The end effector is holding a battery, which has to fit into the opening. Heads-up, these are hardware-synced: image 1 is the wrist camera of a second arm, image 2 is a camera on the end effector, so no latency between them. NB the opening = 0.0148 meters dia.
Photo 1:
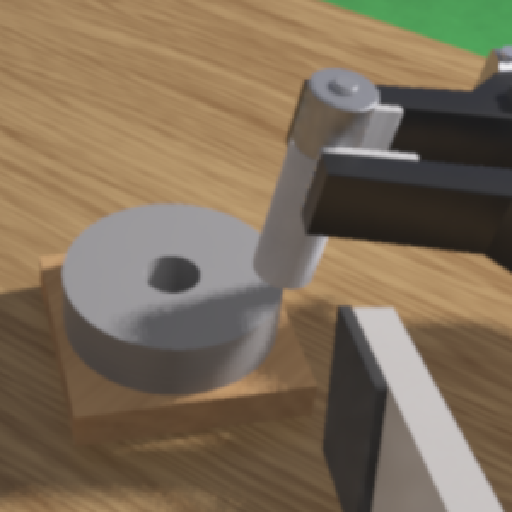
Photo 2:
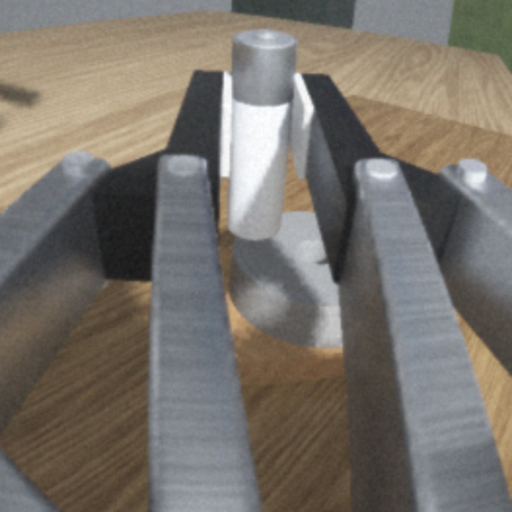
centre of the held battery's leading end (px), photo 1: [282, 268]
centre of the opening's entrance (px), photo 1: [172, 274]
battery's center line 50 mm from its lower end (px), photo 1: [344, 87]
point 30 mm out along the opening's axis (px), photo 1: [177, 179]
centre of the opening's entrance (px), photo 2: [316, 251]
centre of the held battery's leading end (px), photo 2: [253, 224]
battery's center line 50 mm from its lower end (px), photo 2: [265, 37]
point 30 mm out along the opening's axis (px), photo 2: [331, 168]
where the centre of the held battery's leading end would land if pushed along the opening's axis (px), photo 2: [245, 290]
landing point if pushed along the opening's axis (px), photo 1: [272, 338]
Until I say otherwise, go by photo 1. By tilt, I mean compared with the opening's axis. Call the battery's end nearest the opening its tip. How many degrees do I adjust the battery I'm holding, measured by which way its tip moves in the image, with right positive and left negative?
8°
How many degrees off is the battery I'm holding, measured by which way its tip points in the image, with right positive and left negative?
-8°
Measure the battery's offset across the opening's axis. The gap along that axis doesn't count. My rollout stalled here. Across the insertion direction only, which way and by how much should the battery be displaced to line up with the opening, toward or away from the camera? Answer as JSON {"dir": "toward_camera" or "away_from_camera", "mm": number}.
{"dir": "away_from_camera", "mm": 20.1}
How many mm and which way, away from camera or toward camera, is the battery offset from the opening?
20.1 mm toward the camera.
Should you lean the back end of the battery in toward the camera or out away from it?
away
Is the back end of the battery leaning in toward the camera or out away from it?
toward
